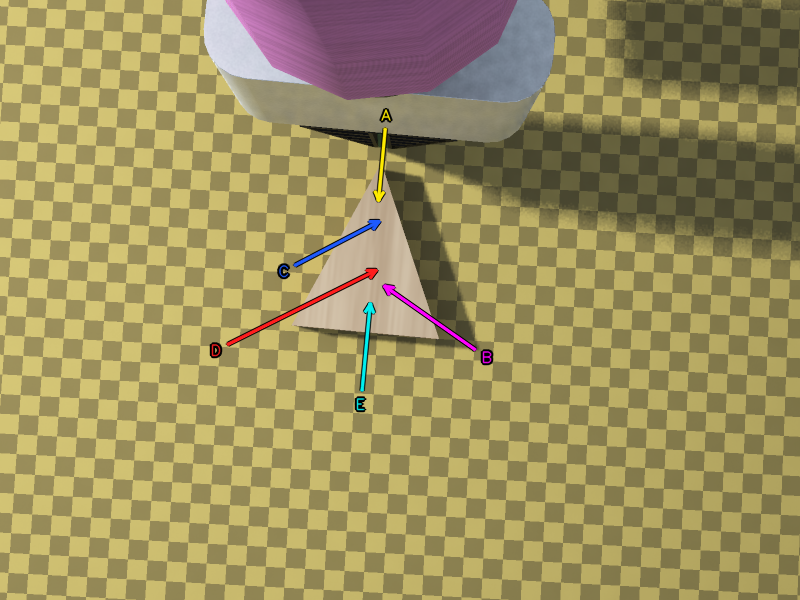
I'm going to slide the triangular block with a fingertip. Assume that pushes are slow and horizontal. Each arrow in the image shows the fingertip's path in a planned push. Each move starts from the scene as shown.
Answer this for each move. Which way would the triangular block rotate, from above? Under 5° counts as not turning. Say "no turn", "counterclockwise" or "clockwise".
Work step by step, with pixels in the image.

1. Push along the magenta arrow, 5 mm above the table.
Center of mass: (371, 276)
Path: (474, 349) to (384, 286)
The line of the push goes through the center of mass.
The fingertip meets that side 53° from head-on, so it slides along it, and the force ends up left of the center of mass.
That turns it clockwise.
Answer: clockwise

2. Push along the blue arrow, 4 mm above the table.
Center of mass: (371, 276)
Path: (295, 265) to (378, 221)
Looking along the push, its line passes 20 mm left of the center of mass.
Pushing on the left turns it clockwise.
Answer: clockwise
